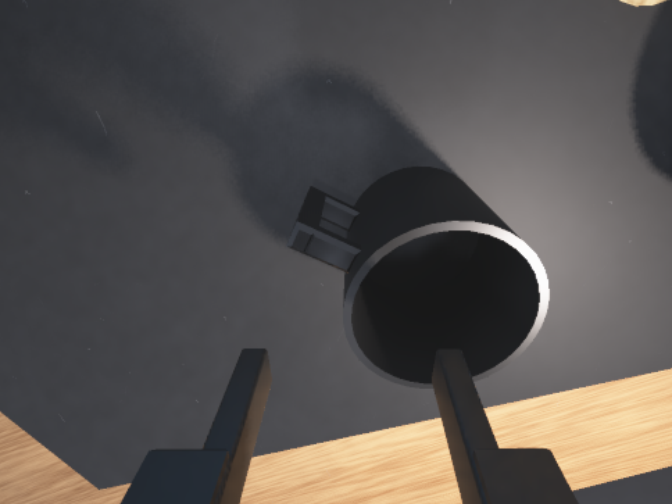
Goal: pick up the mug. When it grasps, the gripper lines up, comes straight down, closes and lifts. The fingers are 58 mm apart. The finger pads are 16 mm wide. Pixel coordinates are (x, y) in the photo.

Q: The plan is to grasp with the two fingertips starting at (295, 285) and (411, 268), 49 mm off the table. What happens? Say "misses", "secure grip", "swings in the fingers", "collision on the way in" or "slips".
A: secure grip
